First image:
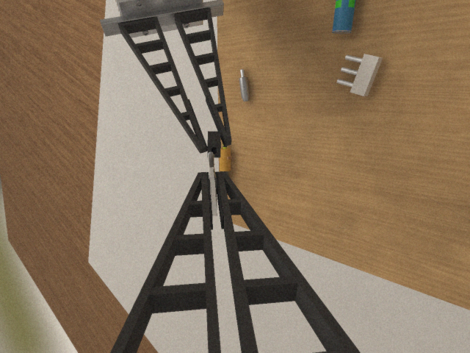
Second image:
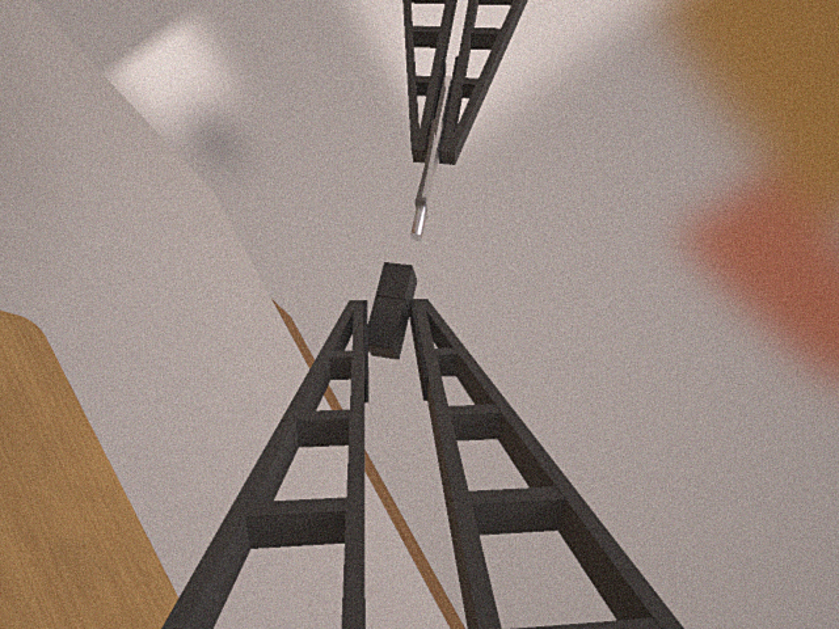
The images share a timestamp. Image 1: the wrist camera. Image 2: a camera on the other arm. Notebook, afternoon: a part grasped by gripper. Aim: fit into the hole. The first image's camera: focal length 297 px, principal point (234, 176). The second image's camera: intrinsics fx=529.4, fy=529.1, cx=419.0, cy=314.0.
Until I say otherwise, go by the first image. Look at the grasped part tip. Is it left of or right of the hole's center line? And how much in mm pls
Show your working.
Tip at (210, 155), hole at (214, 150)
Gap along the axis ≈ 10.6 mm
Pushed straight in, it lands at (210, 148)
Its miss has a component of 3.5 px left
Scale that way ≈ 1.66 px/mm
Offset = 3.5 / 1.66 = 2.1 mm
So: 2.1 mm left
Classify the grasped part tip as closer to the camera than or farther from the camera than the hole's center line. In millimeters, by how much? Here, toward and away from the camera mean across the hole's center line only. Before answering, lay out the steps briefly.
The first image: tip at (210, 155), hole at (214, 150)
The second image: tip at (415, 237), hole at (401, 271)
Let g be the gap along the axis, d the offset away from the first image's camera, and s the offset to the right in the first image
s ≈ -2.1 mm
In the first image it looks 2.5 mm out along the axis: 0.36 g + 0.93 d + 0.01 s = 2.5
In the second image it looks 10.3 mm out along the axis: 0.9 g - 0.42 d - 0.1 s = 10.3
Solving: g = 10.6 mm, d = -1.4 mm
So: 1.4 mm closer
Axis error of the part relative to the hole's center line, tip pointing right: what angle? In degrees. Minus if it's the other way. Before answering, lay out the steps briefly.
Tip at (210, 155)
50 mm back along its center line: (213, 200)
If it were straight, that would be at (211, 200)
The difference has a component of 2.8 px right
At about 2.39 px/mm, that's 2.8 / 2.39 = 1.2 mm
Its back end leans asin(1.2 / 50) = 1° that way, so its tip points left
So: -1
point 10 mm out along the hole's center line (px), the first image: (214, 157)
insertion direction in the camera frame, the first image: [-0.08, -0.44, 0.89]
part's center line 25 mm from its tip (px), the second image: (431, 164)
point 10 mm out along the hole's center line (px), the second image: (408, 240)
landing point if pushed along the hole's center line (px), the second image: (408, 270)
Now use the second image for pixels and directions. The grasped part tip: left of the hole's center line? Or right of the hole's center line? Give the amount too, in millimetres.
1.7 mm right
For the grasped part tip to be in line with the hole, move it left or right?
left
